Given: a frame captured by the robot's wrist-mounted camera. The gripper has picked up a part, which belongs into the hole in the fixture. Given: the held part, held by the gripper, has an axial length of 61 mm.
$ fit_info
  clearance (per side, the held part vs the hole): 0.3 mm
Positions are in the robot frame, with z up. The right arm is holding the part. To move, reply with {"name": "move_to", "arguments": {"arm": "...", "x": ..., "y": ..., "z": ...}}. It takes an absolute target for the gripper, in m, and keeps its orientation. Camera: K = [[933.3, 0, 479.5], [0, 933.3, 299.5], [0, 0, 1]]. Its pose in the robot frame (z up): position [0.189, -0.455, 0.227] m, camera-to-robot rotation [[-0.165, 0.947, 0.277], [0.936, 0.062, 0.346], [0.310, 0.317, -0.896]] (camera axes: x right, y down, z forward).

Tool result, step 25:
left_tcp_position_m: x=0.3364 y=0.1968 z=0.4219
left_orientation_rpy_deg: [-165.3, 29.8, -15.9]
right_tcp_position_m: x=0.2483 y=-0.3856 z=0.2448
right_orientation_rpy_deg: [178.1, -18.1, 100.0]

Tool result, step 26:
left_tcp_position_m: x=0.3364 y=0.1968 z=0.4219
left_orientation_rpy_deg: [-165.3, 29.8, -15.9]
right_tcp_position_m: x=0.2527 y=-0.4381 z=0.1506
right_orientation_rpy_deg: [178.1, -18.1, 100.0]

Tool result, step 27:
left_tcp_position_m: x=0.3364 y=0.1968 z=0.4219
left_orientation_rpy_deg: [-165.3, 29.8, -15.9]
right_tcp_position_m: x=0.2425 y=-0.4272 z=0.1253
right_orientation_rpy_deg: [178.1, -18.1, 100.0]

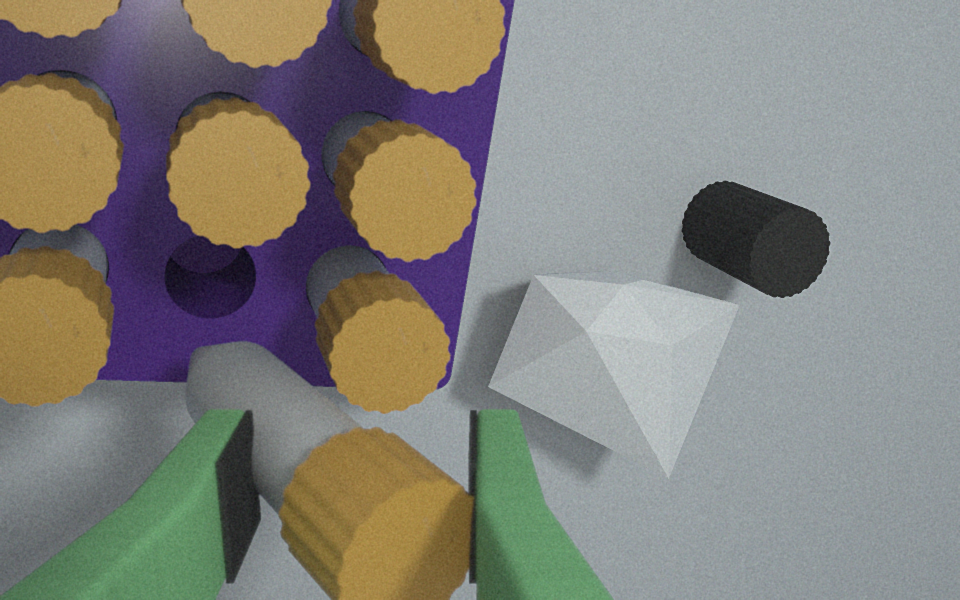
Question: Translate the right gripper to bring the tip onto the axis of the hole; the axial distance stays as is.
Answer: {"name": "move_to", "arguments": {"arm": "right", "x": 0.2346, "y": -0.4256, "z": 0.1253}}
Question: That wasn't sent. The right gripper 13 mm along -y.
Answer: {"name": "move_to", "arguments": {"arm": "right", "x": 0.2425, "y": -0.4402, "z": 0.1253}}
